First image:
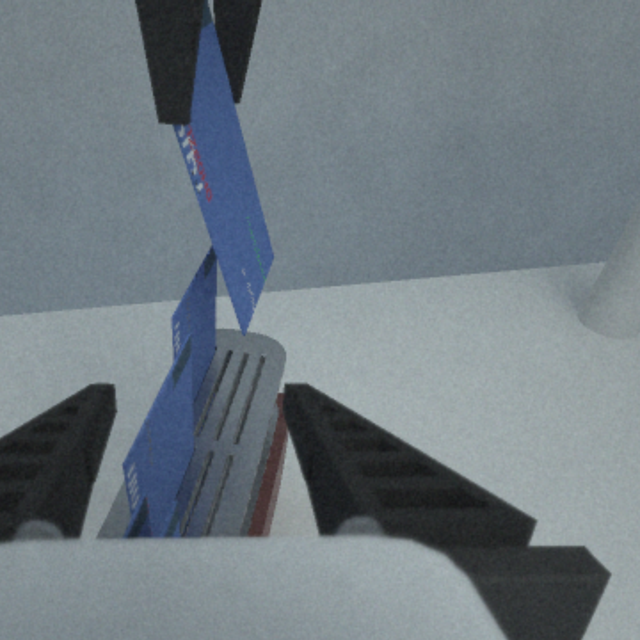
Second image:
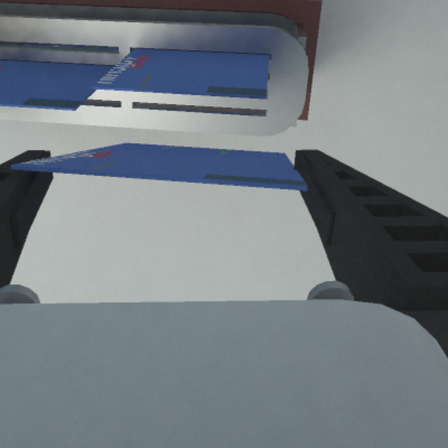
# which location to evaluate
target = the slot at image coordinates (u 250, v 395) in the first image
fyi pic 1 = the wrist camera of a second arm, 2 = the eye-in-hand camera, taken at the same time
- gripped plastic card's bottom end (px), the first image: [260, 293]
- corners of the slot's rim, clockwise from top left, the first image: [261, 355], [265, 356], [238, 442], [233, 441]
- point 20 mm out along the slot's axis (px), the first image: [253, 356]
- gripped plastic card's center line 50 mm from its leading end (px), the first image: [218, 149]
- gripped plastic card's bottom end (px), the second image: [204, 149]
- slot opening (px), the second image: [198, 109]
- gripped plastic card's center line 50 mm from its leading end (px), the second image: [183, 161]
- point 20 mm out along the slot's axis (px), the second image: [191, 126]
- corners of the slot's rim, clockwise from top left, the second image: [134, 103], [264, 111], [263, 115], [135, 107]
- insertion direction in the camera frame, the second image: [0.14, -0.46, 0.88]
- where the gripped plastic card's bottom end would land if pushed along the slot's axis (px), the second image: [217, 108]
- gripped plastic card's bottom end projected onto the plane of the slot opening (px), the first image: [252, 383]
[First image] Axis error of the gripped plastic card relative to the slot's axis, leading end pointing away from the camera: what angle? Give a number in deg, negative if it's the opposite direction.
-3
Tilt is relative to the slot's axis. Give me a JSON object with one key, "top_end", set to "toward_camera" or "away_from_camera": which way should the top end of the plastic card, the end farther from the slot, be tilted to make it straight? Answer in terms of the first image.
{"top_end": "toward_camera"}
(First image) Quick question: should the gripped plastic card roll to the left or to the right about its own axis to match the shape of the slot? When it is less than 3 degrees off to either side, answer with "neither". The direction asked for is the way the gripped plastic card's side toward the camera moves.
neither
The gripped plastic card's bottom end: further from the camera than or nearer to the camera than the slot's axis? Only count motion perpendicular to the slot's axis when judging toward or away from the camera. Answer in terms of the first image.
further
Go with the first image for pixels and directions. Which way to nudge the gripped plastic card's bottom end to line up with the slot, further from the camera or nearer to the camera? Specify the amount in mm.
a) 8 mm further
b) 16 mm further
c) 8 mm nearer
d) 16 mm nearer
c
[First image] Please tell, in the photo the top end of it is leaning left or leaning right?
left
